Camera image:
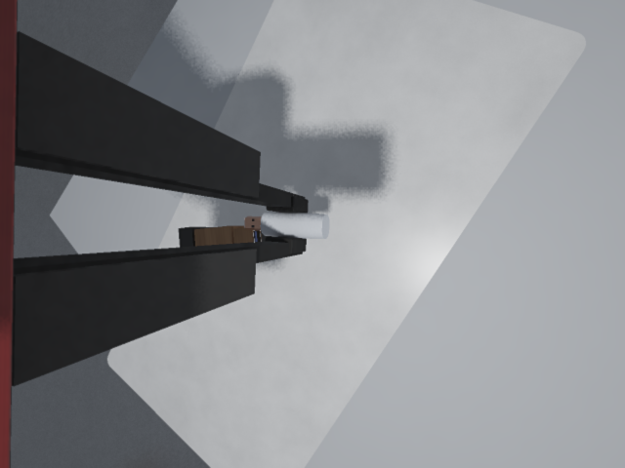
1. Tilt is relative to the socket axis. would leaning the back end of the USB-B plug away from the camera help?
yes
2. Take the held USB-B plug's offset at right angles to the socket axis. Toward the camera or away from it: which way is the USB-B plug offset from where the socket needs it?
Toward
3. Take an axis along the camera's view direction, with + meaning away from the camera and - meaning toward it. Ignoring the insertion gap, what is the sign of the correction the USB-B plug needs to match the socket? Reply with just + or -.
+
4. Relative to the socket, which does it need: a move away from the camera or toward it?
away
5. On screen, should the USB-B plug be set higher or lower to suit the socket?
lower
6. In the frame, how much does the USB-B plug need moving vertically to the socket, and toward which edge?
8.4 mm, toward the bottom edge
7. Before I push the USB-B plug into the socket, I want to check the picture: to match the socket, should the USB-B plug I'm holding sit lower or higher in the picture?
lower
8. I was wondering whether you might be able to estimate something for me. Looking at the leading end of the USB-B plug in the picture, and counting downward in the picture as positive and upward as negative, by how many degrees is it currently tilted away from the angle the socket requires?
-7.8°
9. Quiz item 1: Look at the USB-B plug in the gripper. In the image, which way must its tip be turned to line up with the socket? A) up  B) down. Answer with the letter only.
B
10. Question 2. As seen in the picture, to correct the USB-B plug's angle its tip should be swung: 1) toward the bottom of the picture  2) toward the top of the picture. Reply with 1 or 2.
1
